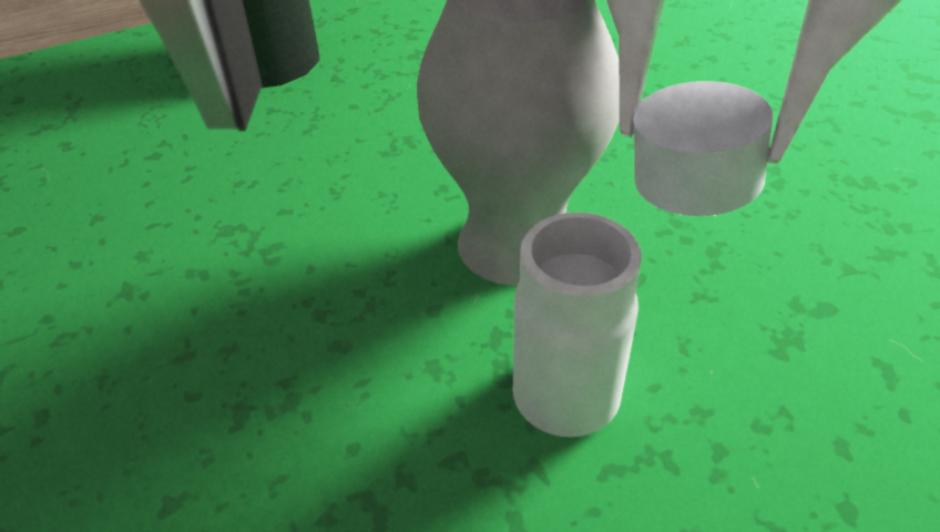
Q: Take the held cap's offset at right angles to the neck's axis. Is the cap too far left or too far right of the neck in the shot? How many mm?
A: Right, 28.6 mm

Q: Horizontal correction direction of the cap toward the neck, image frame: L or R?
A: L

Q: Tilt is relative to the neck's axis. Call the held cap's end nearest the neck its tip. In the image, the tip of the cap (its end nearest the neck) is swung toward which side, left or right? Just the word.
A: right

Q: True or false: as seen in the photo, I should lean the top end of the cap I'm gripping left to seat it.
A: False

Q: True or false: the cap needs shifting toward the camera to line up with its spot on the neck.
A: True

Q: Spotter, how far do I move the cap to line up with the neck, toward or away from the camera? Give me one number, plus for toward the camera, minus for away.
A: +34.7 mm
